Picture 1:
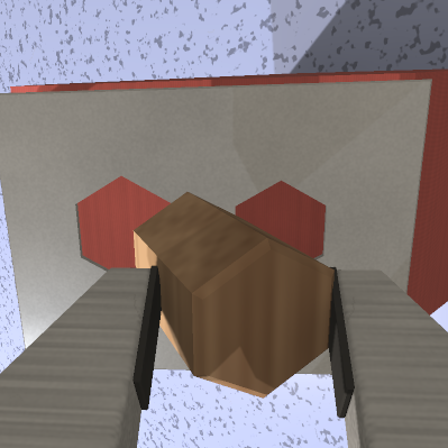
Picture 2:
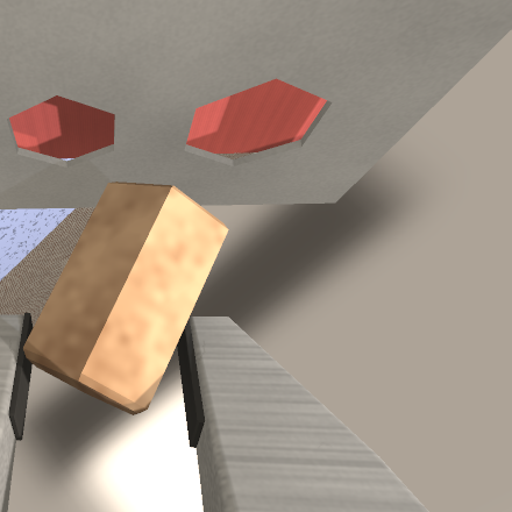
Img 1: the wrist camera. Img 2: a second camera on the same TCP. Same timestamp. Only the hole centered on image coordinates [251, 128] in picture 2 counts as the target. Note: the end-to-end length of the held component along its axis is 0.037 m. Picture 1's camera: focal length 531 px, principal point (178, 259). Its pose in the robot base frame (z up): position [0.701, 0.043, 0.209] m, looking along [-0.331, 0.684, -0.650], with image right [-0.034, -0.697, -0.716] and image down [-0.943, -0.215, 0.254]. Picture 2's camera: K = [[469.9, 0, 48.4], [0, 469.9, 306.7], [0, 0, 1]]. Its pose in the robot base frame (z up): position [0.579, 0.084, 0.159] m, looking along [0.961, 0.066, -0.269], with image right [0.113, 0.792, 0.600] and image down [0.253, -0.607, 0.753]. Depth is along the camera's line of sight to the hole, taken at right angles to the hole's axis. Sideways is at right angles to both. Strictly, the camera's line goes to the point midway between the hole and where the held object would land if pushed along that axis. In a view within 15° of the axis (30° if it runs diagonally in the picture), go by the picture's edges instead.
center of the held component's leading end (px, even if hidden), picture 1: (187, 252)
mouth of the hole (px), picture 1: (125, 231)
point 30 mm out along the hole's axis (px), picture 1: (93, 274)
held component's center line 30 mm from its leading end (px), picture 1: (248, 307)
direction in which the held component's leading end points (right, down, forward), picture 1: [-0.31, -0.31, 0.90]
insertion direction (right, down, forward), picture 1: [0.11, -0.33, 0.94]
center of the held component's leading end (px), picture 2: (164, 216)
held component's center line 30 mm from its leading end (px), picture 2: (98, 353)
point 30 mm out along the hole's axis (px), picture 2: (263, 271)
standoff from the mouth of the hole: 18.3 mm
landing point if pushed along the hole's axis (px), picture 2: (162, 134)
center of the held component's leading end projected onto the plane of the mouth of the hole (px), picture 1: (194, 228)
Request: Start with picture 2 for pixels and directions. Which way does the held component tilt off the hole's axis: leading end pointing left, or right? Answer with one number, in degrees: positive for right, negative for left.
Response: 24
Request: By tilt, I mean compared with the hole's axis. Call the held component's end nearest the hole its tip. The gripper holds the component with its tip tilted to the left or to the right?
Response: The tip is tilted to the right.
